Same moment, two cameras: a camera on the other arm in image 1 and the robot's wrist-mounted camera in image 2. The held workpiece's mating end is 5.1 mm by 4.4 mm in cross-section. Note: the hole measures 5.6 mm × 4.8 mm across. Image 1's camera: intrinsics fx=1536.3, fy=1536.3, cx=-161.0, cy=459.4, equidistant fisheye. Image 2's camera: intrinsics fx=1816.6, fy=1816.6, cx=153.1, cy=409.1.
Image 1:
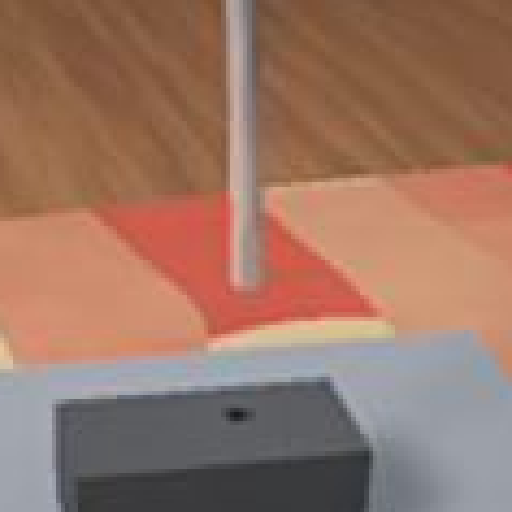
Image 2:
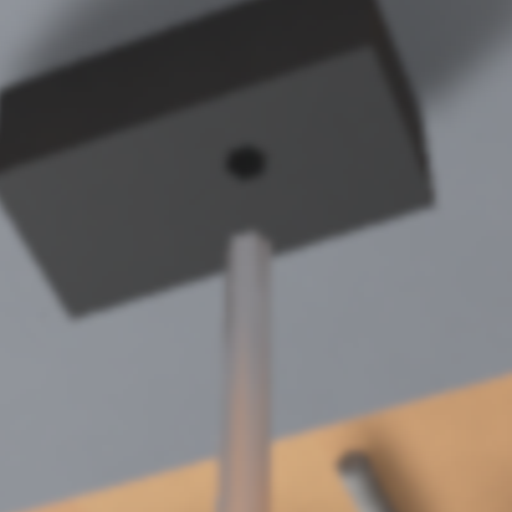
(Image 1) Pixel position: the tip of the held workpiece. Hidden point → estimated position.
(247, 284)
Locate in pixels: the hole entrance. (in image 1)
(239, 414)
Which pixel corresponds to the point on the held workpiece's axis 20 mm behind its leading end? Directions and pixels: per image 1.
(246, 168)
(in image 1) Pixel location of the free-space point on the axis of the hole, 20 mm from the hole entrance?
(243, 307)
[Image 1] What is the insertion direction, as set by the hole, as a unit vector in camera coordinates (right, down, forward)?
[0.09, 0.85, 0.52]
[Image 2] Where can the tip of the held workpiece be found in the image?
(249, 248)
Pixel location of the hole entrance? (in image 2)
(246, 162)
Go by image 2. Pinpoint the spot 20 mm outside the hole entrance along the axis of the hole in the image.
(249, 269)
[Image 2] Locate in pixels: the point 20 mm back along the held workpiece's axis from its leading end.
(246, 367)
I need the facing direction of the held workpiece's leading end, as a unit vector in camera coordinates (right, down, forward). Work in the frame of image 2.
[0.06, -0.67, 0.74]
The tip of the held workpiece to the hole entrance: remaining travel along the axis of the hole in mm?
22.1 mm
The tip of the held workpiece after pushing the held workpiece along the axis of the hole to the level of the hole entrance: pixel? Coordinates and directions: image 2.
(246, 130)
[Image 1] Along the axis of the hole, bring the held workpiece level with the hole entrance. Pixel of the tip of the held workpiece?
(242, 401)
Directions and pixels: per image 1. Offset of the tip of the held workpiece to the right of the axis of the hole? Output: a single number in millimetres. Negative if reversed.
0.5
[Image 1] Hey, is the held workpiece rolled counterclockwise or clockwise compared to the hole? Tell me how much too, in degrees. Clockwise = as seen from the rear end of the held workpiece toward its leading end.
Can't tell exactly from this view: probably between 25° clockwise and 10° counterclockwise. A closer look or another angle would help.
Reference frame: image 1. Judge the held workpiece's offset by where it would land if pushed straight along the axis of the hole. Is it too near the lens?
No
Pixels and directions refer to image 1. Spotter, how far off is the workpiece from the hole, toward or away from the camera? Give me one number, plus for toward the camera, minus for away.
-4.7 mm
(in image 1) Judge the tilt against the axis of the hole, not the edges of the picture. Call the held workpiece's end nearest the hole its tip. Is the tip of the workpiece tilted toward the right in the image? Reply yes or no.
yes
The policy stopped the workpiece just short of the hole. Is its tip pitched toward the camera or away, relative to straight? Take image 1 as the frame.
Its tip is pitched toward the camera.
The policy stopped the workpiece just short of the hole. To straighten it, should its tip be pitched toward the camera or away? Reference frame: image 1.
Its tip should be pitched away from the camera.
